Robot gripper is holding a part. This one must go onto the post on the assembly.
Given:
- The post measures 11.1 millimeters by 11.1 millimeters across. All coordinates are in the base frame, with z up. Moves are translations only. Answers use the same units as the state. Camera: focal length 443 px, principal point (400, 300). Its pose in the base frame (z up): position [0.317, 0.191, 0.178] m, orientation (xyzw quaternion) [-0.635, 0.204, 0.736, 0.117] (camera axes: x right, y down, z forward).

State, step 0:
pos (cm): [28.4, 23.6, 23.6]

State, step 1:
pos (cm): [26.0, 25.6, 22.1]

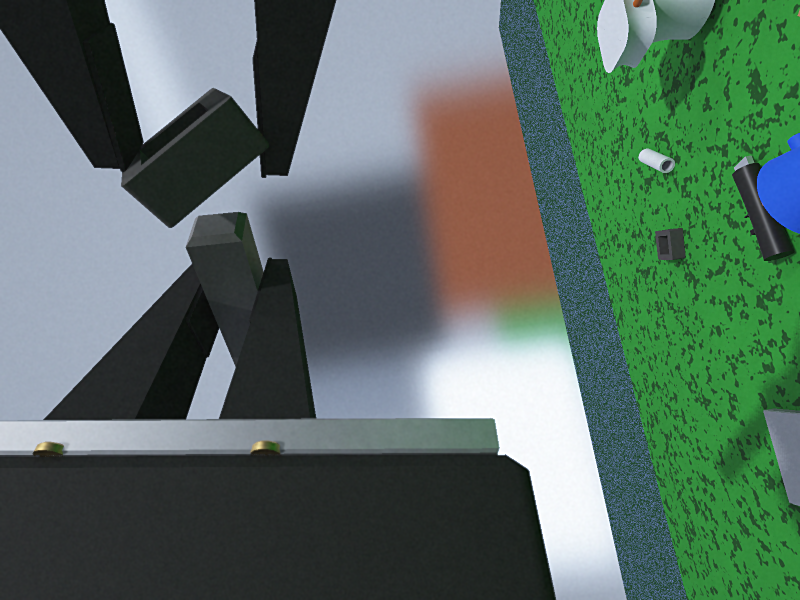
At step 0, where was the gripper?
[28.4, 23.6, 23.6]
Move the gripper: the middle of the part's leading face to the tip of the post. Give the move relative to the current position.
[-1.0, -0.4, 0.4]
